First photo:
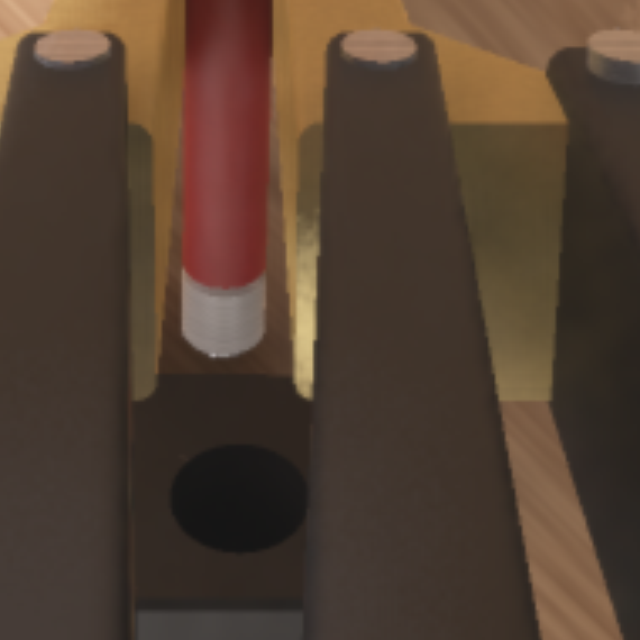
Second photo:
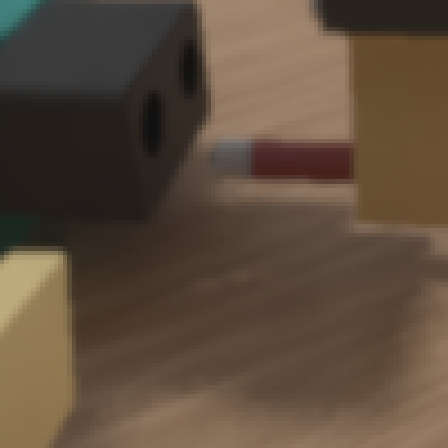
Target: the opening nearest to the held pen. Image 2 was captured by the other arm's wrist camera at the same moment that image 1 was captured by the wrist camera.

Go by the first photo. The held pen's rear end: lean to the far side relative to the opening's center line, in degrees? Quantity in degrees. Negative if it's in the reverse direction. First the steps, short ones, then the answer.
If it were straight, the held pen would be seen about 53° from end-on
It's seen about 51° from end-on
Its rear end leans 53 - 51 = 2° to the near side, so its leading end points to the far side
So: -2
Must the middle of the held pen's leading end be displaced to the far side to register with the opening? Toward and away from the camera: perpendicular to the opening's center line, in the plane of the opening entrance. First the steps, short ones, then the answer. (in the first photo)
The first photo: leading end at [223, 334], opening at [239, 495]
The second photo: leading end at [215, 158], opening at [153, 123]
Let g be the gap along the axis, d the offset away from the first photo's camera, and s the offset to the right in the first photo
s ≈ -1.7 mm
In the first photo it looks 14.6 mm out along the axis: 0.73 g + 0.68 d + 0.01 s = 14.6
In the second photo it looks 6.8 mm across the axis (down is positive): 0.87 d + 0.49 s = 6.8
Solving: g = 11.9 mm, d = 8.8 mm
So: no
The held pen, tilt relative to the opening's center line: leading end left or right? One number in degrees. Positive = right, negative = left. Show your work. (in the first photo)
Leading end at [223, 334]
30 mm back along its center line: [227, 73]
If it were straight, that would be at [224, 69]
The difference has a component of 3.7 px right
At about 10.21 px/mm, that's 3.7 / 10.21 = 0.4 mm
Its rear end leans asin(0.4 / 30) = 1° that way, so its leading end points left
So: -1
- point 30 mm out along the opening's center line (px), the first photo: [241, 227]
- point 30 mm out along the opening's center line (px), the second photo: [297, 129]
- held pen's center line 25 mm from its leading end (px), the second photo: [333, 162]
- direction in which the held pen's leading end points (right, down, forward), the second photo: [-0.98, -0.03, 0.18]
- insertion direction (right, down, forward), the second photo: [-0.99, -0.05, 0.16]
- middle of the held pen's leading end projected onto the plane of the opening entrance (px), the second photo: [161, 156]
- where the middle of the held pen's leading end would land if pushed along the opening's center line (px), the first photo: [223, 431]
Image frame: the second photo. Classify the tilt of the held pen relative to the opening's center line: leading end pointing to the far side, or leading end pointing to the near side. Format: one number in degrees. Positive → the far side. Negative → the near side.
1
